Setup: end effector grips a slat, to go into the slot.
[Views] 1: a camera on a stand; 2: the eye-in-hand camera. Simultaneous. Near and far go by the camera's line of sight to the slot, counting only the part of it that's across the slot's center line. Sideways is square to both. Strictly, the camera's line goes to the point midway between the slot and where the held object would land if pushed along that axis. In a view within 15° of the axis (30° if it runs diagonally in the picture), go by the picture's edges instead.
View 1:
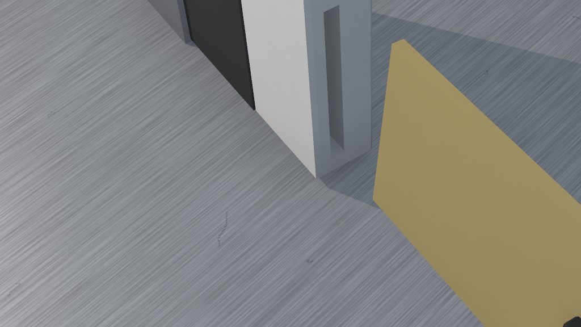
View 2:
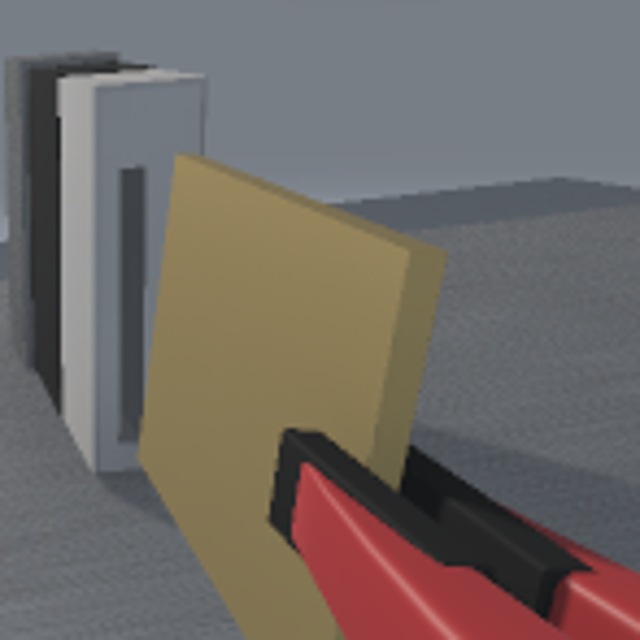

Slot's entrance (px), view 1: (334, 87)
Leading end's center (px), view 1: (386, 124)
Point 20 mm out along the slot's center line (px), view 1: (370, 123)
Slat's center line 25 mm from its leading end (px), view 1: (436, 176)
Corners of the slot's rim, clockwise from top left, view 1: (323, 12), (339, 4), (344, 150), (330, 157)
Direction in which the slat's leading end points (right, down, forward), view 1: [-0.53, -0.63, 0.57]
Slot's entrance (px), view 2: (132, 310)
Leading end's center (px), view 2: (165, 312)
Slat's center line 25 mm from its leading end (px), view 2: (200, 346)
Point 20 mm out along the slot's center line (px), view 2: (154, 333)
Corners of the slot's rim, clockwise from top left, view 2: (120, 168), (146, 166), (142, 442), (118, 443)
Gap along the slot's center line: 28.9 mm
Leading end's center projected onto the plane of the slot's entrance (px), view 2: (131, 281)
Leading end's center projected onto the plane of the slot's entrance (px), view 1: (333, 71)
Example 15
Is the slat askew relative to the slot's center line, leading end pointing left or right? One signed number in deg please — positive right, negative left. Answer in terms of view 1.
+0.9
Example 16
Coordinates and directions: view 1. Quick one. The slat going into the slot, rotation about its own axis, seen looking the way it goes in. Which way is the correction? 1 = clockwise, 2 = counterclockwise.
2
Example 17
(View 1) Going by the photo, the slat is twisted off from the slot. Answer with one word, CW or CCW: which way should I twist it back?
CCW
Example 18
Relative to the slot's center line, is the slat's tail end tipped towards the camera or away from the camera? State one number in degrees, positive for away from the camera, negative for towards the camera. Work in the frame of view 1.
-0.8
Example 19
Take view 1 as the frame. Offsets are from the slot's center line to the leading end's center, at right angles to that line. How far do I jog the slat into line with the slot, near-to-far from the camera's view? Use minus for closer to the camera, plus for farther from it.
+6.5 mm
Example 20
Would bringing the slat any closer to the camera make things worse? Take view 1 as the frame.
Yes
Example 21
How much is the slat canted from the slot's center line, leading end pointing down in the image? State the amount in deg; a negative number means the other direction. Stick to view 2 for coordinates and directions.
+0.1
